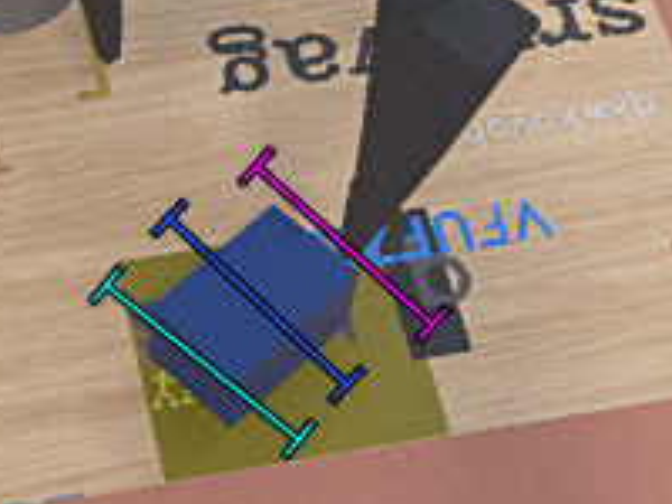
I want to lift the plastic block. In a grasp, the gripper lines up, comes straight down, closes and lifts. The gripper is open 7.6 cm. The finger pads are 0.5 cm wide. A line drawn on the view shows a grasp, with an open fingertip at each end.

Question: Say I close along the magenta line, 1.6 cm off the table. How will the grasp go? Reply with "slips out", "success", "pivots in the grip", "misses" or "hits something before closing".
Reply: misses
